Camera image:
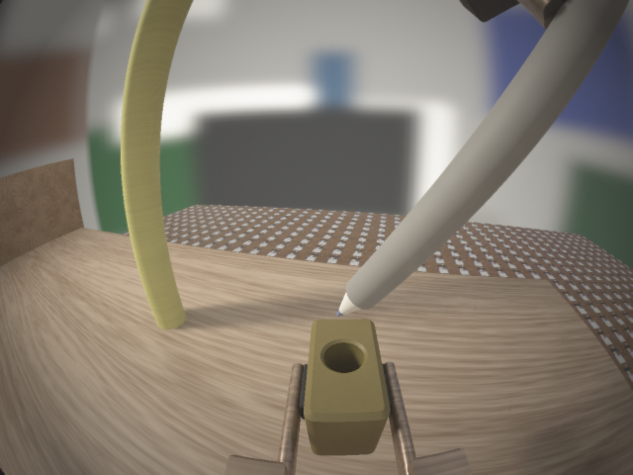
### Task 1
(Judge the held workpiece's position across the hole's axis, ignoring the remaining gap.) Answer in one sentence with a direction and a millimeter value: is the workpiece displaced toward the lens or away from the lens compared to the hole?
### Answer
It is displaced 4.1 mm away from the lens.
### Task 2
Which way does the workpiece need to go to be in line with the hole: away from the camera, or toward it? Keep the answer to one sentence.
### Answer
It needs to go toward the camera.
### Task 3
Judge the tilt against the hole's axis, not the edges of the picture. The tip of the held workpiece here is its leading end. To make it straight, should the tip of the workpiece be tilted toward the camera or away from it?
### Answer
The tip should be tilted 23° toward the camera.
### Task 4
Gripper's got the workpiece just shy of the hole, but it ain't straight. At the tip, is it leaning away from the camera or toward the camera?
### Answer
Away
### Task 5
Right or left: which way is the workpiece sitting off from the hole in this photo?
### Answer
left
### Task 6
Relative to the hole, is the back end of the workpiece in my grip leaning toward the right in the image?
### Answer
Yes
